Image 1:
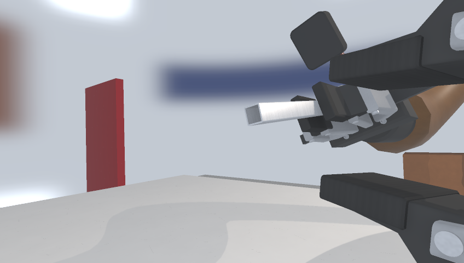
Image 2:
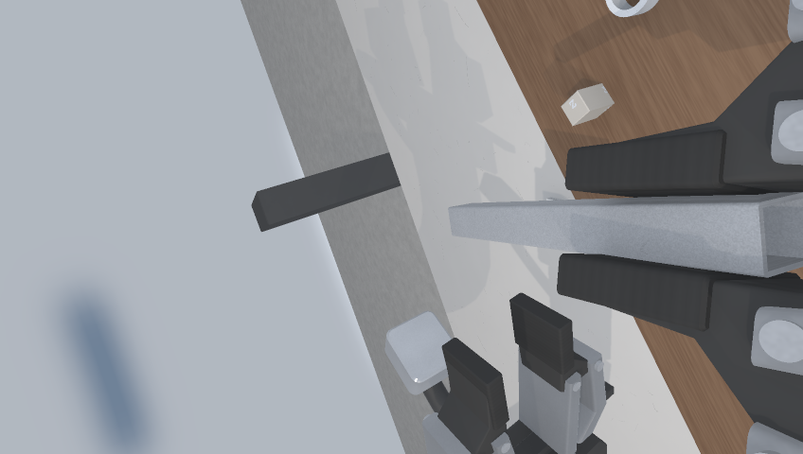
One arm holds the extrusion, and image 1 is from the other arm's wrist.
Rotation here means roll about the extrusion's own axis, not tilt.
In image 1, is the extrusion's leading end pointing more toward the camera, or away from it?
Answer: toward
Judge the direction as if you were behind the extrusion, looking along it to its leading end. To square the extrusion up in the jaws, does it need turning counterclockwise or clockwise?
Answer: clockwise
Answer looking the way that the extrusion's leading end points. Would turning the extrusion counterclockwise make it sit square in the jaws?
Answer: no
